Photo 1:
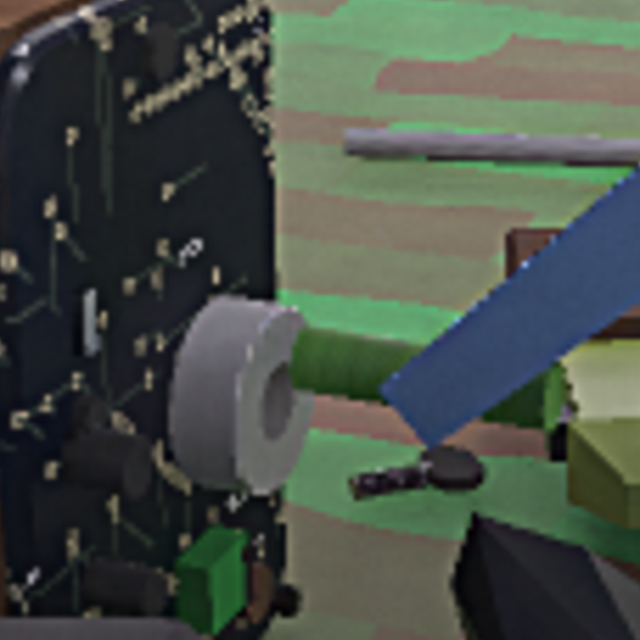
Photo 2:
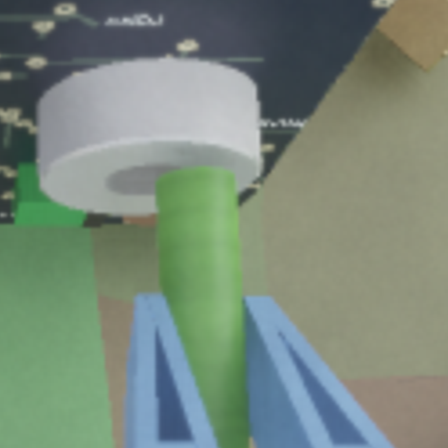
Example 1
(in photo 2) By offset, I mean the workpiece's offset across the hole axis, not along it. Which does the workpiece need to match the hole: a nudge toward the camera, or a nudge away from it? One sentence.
It needs a nudge away from the camera.
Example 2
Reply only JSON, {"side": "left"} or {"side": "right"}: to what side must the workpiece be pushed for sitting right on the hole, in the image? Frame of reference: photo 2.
{"side": "left"}
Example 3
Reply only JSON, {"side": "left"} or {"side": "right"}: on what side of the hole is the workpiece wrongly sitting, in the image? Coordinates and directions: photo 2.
{"side": "right"}
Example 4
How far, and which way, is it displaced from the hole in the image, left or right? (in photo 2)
4.7 mm right
